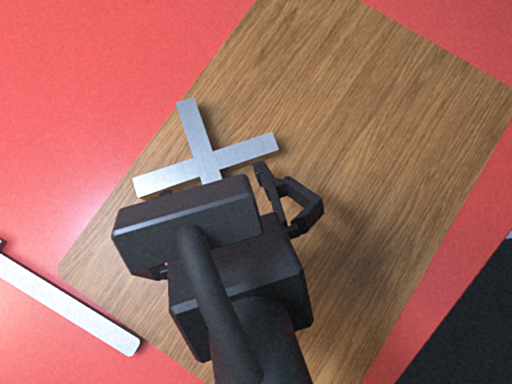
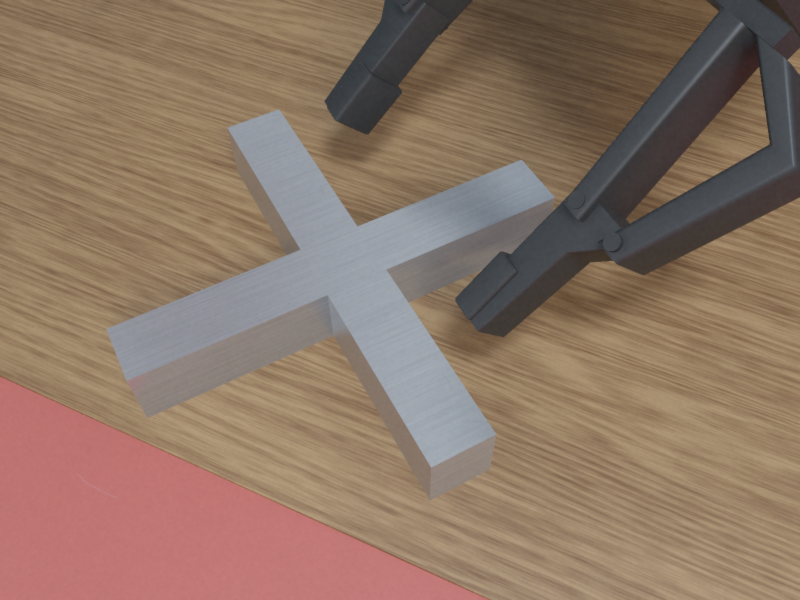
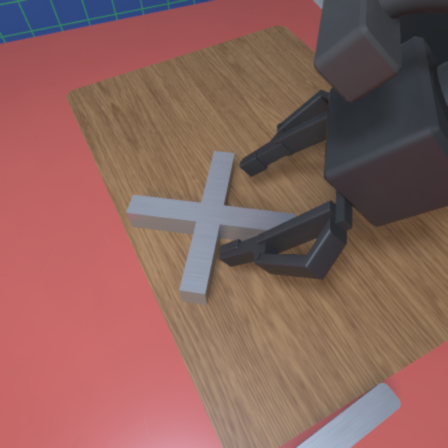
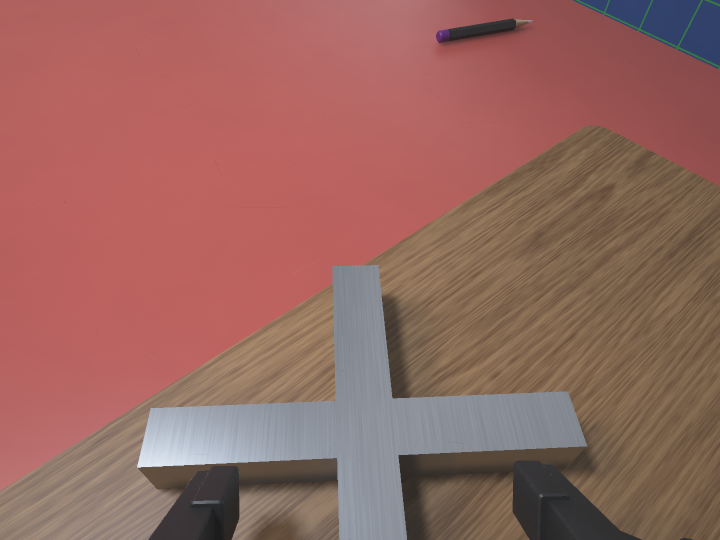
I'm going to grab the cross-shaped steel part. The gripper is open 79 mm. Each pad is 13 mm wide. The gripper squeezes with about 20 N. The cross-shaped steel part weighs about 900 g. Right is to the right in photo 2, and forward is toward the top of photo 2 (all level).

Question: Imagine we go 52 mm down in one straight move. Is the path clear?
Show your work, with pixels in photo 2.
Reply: Path of the gripper's tip: (406, 208) to (407, 307)
Height above the table: 31 mm to -21 mm
After 27 mm, a finger hits the table at (483, 357).
Answer: No
